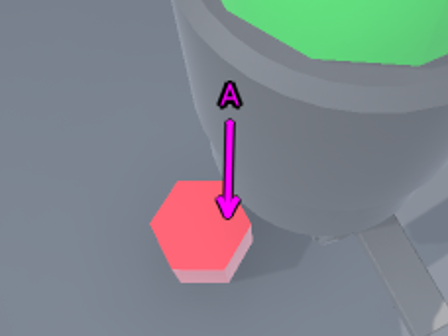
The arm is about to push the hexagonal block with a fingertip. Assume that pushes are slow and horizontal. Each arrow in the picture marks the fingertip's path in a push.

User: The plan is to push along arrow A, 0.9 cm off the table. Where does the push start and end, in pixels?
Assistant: From [230, 122] to [227, 214]

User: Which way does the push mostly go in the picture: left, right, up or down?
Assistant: down

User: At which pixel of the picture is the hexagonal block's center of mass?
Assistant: [203, 233]

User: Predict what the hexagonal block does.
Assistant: It slides, and turns clockwise by about 35° (seen from above).
